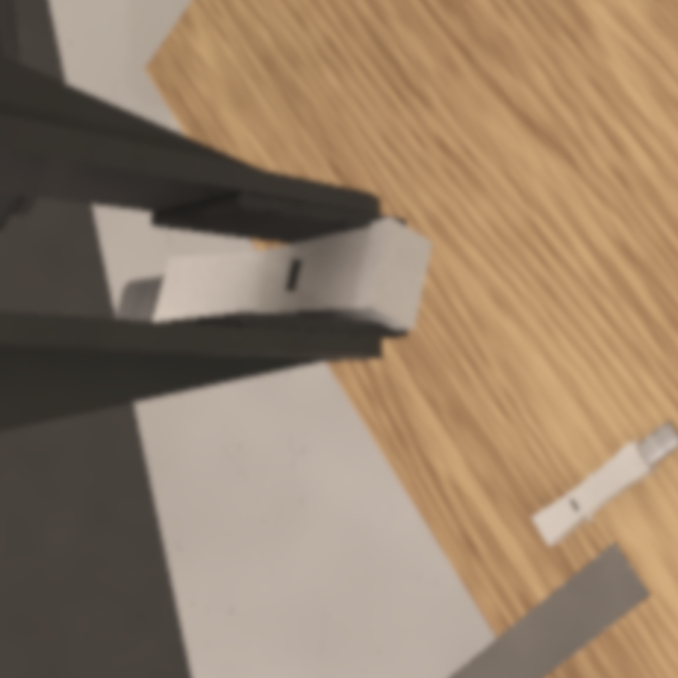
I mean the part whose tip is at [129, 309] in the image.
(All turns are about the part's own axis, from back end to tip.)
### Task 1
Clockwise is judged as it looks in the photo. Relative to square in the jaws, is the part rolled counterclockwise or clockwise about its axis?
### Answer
Clockwise
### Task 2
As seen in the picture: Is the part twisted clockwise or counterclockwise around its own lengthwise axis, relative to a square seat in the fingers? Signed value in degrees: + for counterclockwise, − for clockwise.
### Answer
-17
